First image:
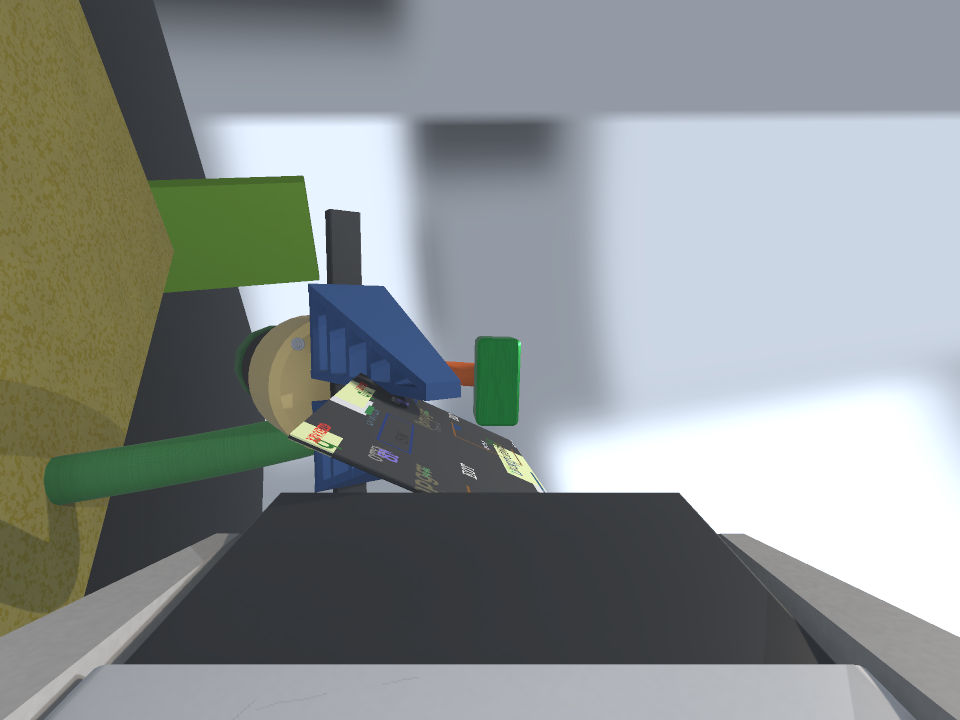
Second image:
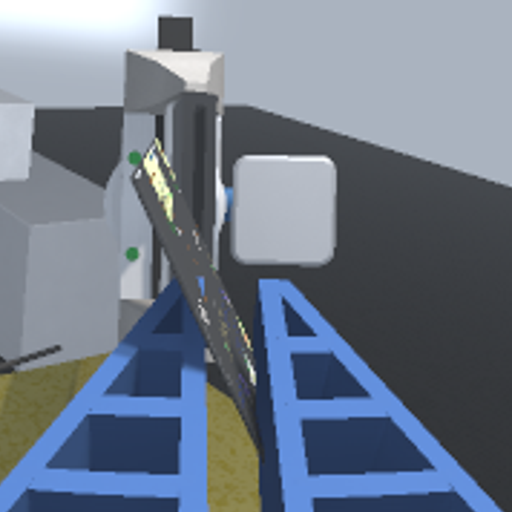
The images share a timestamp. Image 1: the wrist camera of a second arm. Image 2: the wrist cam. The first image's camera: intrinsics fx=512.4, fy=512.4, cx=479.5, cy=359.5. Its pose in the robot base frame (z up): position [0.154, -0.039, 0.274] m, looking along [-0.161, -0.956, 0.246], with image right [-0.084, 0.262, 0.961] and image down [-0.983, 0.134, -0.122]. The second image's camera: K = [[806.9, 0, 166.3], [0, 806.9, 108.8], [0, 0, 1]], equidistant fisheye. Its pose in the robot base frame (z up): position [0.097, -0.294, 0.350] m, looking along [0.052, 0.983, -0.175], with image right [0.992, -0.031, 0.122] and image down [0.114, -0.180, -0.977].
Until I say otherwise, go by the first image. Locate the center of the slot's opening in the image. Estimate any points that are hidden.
(479, 518)

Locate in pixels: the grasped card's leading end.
(449, 504)

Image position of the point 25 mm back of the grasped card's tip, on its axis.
(443, 461)

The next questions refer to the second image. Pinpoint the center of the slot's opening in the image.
(197, 221)

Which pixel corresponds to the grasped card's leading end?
(202, 242)

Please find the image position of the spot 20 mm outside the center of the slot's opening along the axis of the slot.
(207, 226)

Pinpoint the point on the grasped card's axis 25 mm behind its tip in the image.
(205, 265)

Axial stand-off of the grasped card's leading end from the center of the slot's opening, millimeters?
2.6 mm

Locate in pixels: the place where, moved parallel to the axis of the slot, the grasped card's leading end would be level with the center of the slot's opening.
(200, 242)

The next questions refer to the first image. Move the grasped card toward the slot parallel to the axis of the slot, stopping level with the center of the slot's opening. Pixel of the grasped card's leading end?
(448, 512)

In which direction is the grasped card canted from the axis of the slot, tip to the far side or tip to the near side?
near side

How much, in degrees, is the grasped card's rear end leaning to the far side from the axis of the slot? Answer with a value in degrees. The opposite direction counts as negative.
+5

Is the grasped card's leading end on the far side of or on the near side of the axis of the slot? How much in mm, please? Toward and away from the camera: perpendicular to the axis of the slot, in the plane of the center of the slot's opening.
0.6 mm to the near side

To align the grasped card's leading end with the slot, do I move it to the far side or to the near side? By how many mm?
0.6 mm to the far side

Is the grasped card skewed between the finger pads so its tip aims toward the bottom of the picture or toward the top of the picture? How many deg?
0°

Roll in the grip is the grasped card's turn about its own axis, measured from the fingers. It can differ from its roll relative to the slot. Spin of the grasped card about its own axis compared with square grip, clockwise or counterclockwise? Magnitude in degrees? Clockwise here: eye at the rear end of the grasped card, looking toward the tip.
26° counterclockwise

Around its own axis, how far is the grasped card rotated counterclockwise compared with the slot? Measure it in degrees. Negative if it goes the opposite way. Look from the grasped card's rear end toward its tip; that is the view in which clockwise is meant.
+26

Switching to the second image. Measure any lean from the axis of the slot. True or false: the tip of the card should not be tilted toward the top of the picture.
True

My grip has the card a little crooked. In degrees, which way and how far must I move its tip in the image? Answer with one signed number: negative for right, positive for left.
5°

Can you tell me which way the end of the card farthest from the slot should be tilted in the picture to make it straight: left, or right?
Right
